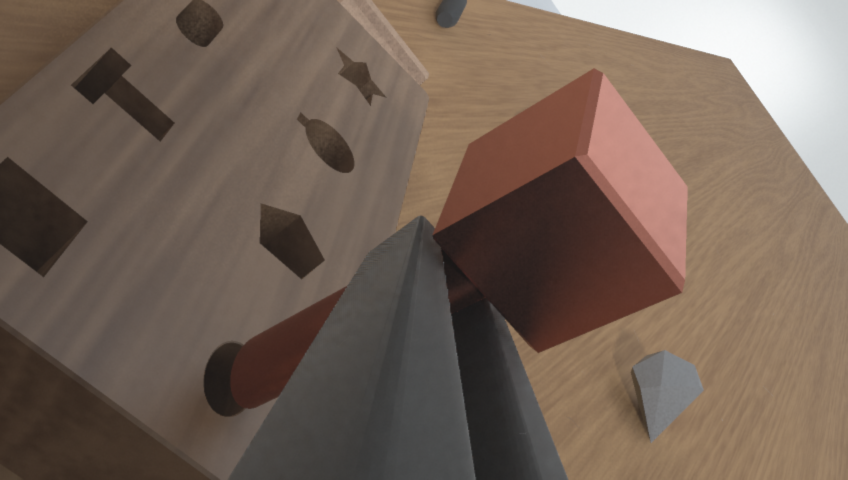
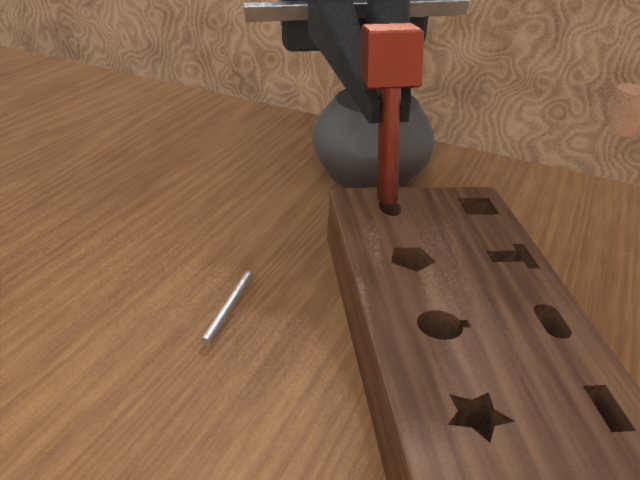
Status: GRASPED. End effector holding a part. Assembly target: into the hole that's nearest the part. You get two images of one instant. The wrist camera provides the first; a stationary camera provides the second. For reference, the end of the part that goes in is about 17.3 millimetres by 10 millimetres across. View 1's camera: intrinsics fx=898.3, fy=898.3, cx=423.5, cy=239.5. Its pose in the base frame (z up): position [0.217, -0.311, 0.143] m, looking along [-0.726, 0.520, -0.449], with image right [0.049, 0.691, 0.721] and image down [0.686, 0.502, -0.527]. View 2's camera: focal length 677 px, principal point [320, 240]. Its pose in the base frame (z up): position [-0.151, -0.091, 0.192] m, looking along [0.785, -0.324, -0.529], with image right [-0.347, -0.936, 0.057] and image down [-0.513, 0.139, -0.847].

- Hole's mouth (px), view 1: [231, 377]
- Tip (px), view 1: [257, 370]
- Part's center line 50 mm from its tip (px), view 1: [464, 263]
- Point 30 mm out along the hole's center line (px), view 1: [341, 296]
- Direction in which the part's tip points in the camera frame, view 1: [-0.74, 0.41, 0.54]
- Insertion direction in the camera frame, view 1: [-0.72, 0.53, 0.45]
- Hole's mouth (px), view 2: [390, 206]
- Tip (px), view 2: [387, 197]
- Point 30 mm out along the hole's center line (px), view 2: [397, 151]
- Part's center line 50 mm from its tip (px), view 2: [389, 97]
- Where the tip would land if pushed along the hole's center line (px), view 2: [386, 206]
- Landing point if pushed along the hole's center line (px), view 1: [239, 383]

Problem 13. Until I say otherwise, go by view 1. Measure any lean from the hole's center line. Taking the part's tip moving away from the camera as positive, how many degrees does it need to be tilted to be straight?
-6°

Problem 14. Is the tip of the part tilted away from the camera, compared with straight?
Yes

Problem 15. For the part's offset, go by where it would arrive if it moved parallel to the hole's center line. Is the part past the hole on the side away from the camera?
Yes

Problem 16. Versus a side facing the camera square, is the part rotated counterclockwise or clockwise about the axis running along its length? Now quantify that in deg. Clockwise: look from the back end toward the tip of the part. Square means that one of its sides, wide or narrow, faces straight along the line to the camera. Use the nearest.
Counterclockwise, 27°

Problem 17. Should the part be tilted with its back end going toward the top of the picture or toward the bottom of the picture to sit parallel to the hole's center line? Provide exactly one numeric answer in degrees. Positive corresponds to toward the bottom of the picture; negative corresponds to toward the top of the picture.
-6

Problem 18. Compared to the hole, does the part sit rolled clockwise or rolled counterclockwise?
Clockwise

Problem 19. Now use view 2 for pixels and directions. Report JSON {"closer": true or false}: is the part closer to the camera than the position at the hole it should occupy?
{"closer": true}

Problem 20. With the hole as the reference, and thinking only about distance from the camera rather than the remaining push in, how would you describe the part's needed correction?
Further from the camera
